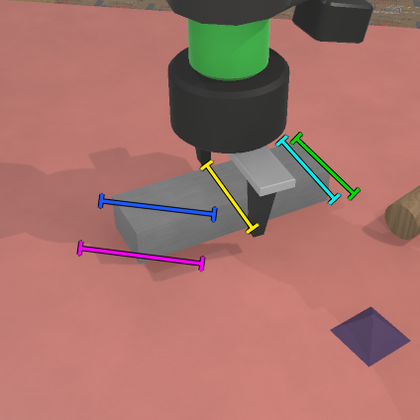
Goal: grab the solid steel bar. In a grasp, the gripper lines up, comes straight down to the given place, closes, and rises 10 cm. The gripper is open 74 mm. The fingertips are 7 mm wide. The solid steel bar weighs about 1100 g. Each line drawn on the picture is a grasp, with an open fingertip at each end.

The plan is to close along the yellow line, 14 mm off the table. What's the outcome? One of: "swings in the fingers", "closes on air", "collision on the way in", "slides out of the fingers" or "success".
success
